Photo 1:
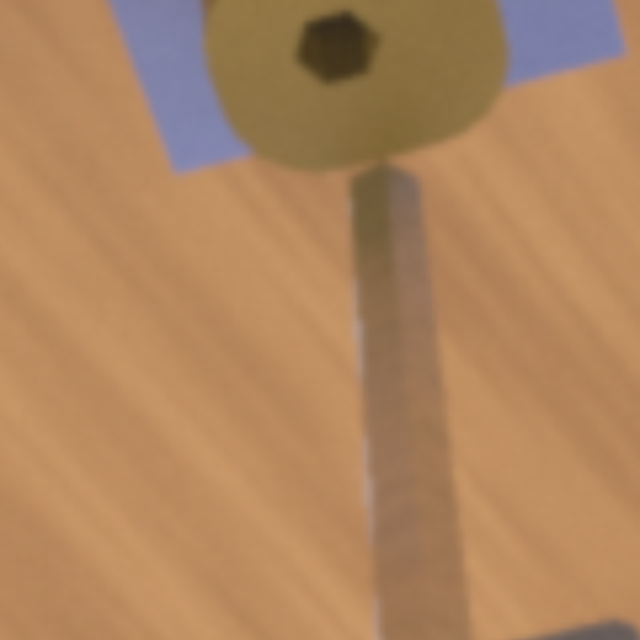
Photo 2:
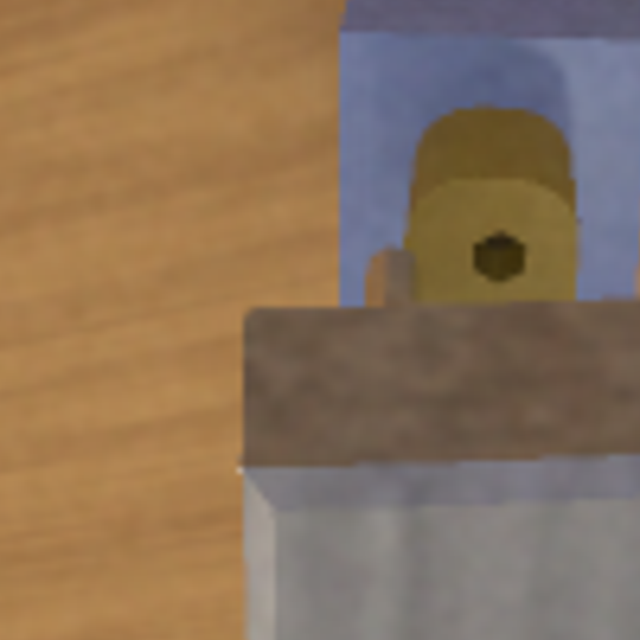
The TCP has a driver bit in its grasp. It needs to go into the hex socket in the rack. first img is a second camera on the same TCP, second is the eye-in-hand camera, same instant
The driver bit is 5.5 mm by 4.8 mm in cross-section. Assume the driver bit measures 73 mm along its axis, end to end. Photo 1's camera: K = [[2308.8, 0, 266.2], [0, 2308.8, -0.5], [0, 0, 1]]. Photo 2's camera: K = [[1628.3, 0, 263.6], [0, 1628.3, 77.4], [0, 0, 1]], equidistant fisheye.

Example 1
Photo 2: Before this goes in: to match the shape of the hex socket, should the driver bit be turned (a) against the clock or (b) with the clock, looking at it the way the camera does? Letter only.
b
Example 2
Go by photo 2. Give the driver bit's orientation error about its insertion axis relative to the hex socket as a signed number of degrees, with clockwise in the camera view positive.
-12°
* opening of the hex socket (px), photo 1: [337, 47]
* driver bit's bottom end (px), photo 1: [382, 191]
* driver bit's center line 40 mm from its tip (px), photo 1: [419, 595]
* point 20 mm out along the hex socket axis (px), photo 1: [358, 219]
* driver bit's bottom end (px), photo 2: [393, 267]
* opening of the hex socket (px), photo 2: [500, 257]
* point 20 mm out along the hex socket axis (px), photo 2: [498, 364]
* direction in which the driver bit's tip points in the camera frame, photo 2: [0.09, -0.36, 0.93]
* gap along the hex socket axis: 2.5 mm
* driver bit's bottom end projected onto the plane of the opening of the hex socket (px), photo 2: [395, 255]
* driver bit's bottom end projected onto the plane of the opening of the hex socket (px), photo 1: [380, 171]
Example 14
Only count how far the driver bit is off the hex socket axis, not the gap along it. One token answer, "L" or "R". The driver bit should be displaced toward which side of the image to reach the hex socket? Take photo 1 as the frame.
L
